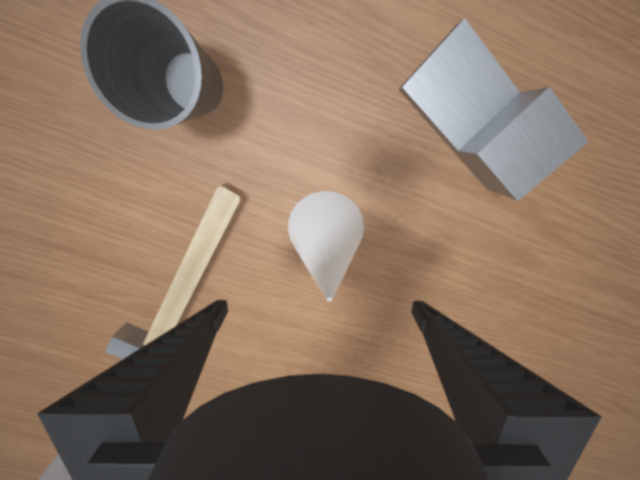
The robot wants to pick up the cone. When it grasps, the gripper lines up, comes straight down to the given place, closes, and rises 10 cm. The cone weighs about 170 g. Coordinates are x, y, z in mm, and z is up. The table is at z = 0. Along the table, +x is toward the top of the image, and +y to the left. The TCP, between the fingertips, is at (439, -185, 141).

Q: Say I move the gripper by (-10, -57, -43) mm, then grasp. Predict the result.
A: A finger hits the cone on the way in.

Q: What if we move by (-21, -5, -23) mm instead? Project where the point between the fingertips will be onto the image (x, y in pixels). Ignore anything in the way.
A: (328, 312)

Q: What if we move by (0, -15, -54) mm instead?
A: (341, 259)
